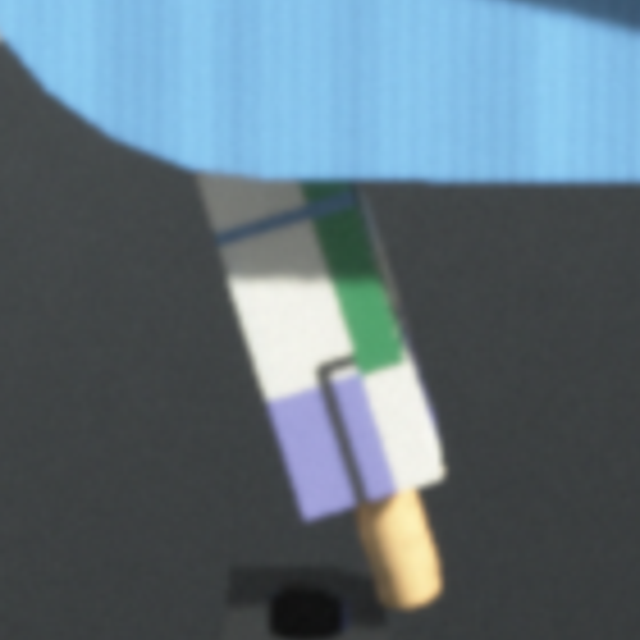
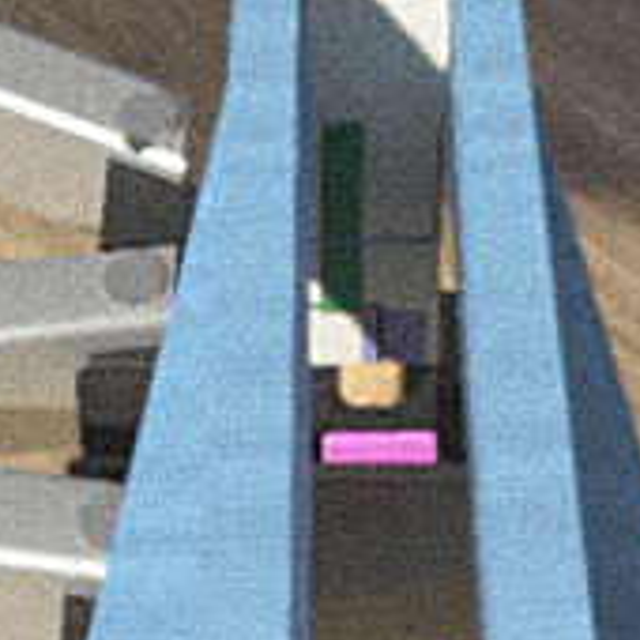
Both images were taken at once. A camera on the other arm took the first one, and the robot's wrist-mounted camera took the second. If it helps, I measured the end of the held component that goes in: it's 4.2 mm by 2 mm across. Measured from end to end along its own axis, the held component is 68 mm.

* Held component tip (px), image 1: [410, 584]
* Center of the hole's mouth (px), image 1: [305, 611]
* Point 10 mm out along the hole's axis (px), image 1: [305, 330]
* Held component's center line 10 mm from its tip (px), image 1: [324, 312]
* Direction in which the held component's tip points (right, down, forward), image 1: [0.30, 0.95, 0.04]
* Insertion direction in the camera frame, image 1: [0.00, 1.00, 0.07]
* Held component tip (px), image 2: [372, 393]
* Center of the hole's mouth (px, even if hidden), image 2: [376, 353]
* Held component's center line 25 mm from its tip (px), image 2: [377, 74]
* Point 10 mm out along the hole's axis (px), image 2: [373, 269]
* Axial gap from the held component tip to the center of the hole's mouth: 0.001 m
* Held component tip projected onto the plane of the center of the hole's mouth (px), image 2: [373, 402]
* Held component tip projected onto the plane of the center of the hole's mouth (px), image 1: [410, 614]
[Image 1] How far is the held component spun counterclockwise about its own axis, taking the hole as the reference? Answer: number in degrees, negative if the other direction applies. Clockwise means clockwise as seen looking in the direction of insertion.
0
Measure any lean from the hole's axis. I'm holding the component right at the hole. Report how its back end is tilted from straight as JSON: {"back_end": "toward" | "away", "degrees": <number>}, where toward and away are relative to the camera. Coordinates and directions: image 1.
{"back_end": "away", "degrees": 2}
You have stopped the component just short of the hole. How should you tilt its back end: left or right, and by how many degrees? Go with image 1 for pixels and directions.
Right, 17°
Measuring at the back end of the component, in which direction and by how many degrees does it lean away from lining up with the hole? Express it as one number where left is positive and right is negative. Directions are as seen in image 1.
+17°
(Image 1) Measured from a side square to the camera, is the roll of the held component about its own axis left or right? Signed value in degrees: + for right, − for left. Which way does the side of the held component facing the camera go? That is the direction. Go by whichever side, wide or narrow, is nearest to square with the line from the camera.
-5
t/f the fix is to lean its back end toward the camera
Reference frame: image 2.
true
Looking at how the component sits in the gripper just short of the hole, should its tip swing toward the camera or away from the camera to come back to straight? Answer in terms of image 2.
Its tip should swing 17° away from the camera.
